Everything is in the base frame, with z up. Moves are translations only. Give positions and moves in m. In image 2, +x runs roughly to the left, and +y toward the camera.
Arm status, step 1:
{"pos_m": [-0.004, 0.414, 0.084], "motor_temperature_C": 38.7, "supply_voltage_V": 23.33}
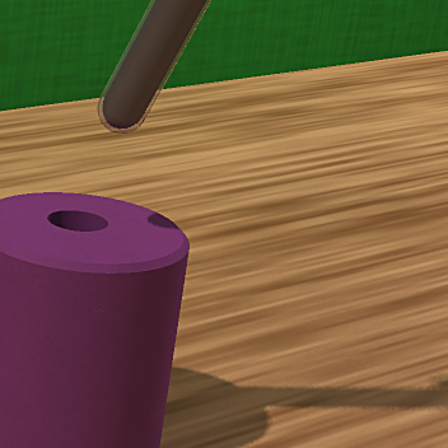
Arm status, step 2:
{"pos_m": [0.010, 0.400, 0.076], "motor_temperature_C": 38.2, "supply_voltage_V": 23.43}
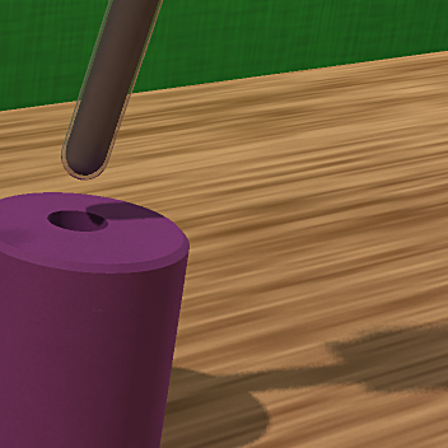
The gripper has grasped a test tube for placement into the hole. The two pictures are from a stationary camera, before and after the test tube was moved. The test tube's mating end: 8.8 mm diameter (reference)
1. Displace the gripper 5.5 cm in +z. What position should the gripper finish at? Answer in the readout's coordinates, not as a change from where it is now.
[0.010, 0.400, 0.131]

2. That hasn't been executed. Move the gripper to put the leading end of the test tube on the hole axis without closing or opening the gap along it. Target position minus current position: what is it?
[-0.001, 0.002, 0.000]

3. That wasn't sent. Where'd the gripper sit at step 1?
[-0.004, 0.414, 0.084]
